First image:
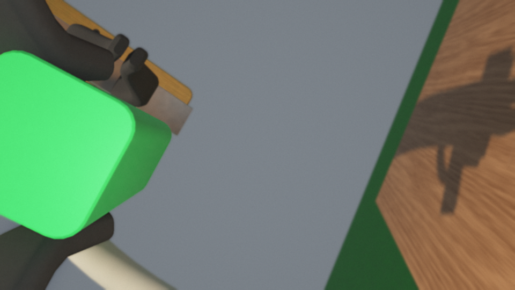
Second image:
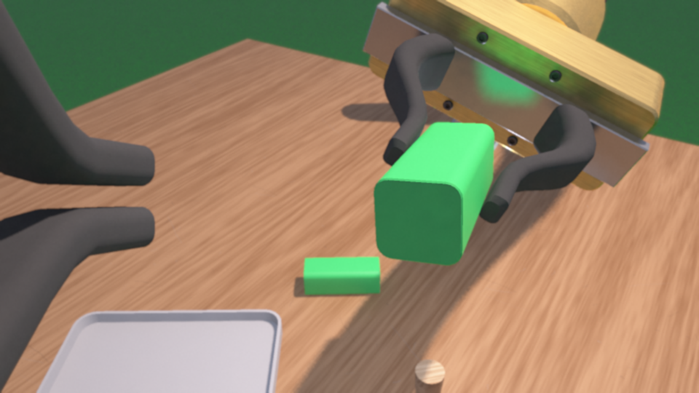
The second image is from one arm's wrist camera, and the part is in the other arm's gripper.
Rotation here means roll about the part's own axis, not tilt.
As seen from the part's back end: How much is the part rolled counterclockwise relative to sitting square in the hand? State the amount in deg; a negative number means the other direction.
-28
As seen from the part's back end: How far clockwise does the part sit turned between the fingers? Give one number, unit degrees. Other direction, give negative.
28
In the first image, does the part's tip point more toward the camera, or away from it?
away
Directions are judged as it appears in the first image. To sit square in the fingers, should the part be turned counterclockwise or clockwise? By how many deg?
counterclockwise, 28 degrees
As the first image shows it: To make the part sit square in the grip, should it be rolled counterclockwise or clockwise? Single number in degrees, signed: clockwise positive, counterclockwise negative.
-28
